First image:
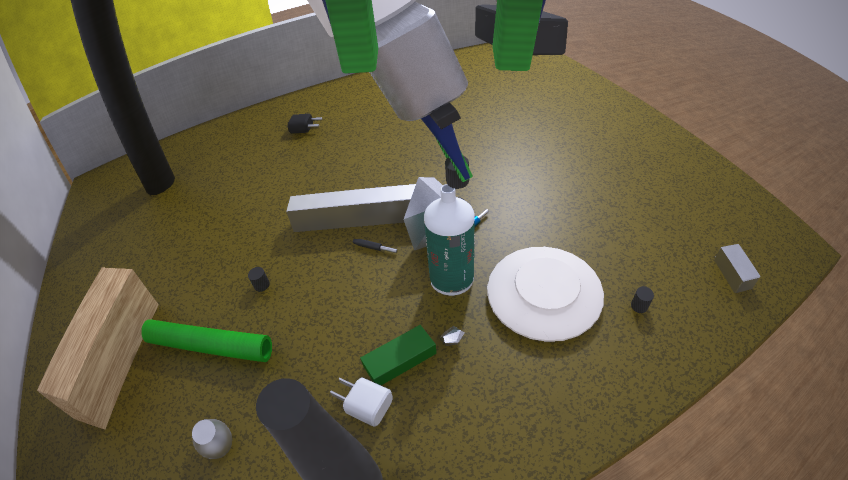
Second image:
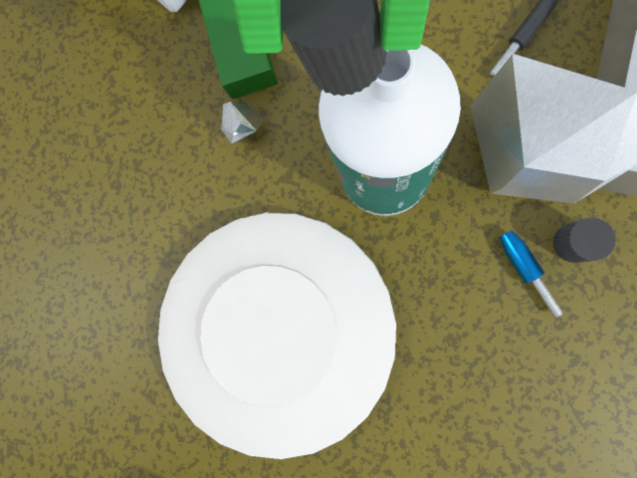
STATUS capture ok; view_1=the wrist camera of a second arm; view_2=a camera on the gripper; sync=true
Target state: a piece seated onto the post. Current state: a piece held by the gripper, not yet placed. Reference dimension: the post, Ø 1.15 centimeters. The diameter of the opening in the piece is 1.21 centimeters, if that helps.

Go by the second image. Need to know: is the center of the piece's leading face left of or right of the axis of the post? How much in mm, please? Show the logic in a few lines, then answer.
Leading end at (345, 57), post at (390, 62)
Gap along the axis ≈ 13.2 mm
Pushed straight on, it lands at (349, 84)
Its miss has a component of 41.6 px left
Scale that way ≈ 4.32 px/mm
Offset = 41.6 / 4.32 = 9.6 mm
So: 9.6 mm left
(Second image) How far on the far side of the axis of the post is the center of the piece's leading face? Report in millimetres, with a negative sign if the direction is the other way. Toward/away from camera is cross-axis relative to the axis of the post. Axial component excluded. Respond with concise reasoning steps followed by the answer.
The second image: leading end at (345, 57), post at (390, 62)
The first image: leading end at (457, 180), post at (447, 188)
Let g be the gap along the axis, d the offset away from the second image's camera, and s the offset to the right in the second image
s ≈ -9.6 mm
In the second image it looks 1.0 mm out along the axis: 0.44 g + 0.89 d + 0.08 s = 1.0
In the first image it looks 5.5 mm out along the axis: 0.78 g - 0.2 d + 0.59 s = 5.5
Solving: g = 13.2 mm, d = -4.5 mm
So: -4.5
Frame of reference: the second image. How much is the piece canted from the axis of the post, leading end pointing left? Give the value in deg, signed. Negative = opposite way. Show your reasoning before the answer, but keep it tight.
Leading end at (345, 57)
10 mm back along its center line: (335, 29)
If it were straight, that would be at (341, 31)
The difference has a component of 6.4 px left
At about 5.4 px/mm, that's 6.4 / 5.4 = 1.2 mm
Its top leans asin(1.2 / 10) = 7° that way, so its leading end points right
So: -7
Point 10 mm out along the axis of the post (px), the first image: (447, 178)
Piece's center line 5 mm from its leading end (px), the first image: (457, 175)
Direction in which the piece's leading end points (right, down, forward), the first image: [0.08, 0.60, 0.79]
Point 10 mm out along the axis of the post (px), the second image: (391, 39)
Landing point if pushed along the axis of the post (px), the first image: (458, 194)
